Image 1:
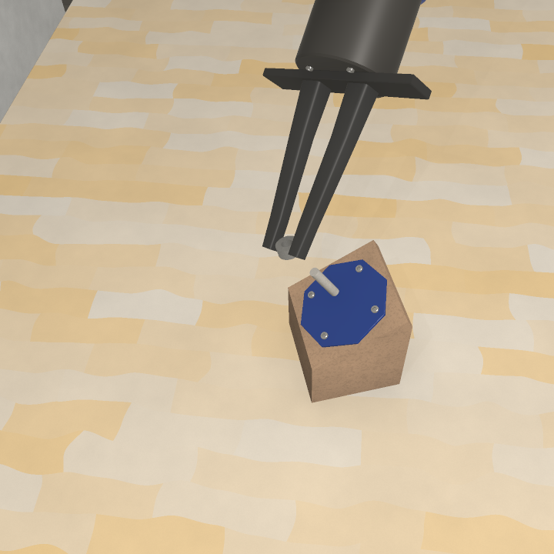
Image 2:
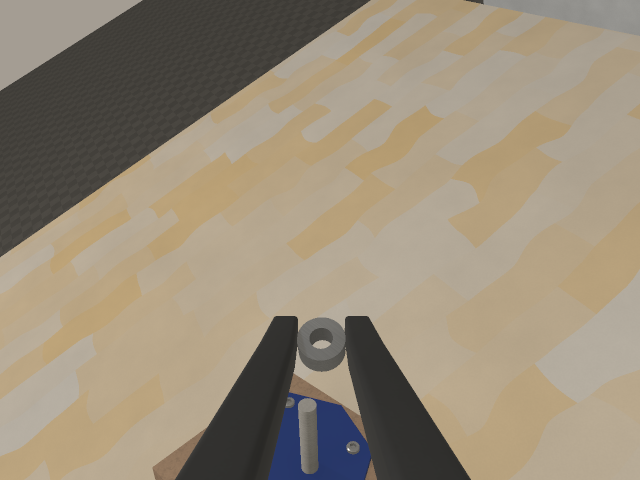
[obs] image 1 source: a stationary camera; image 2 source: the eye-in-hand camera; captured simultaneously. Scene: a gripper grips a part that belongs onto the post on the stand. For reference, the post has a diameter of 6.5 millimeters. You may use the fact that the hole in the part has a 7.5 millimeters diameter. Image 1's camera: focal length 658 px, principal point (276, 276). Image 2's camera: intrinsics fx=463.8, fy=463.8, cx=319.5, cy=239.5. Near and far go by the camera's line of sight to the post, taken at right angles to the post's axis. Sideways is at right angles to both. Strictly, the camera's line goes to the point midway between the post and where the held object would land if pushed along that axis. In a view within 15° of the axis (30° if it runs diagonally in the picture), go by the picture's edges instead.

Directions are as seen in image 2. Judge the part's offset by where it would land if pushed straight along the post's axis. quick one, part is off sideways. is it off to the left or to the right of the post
to the right
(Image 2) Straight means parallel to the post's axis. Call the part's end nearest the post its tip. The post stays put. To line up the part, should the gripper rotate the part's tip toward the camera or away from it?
Rotate the tip 22° toward the camera.
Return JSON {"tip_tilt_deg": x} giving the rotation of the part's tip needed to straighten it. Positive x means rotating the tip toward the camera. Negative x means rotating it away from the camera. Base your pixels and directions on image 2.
{"tip_tilt_deg": 22}
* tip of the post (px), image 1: (313, 271)
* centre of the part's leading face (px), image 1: (289, 252)
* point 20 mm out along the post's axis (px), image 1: (299, 257)
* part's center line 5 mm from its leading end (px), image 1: (287, 246)
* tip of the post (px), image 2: (307, 405)
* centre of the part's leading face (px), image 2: (322, 350)
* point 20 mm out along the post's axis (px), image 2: (305, 360)
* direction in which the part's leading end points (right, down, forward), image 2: [0.05, 0.67, 0.74]
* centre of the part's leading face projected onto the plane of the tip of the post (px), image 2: (323, 405)
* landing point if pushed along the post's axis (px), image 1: (307, 269)
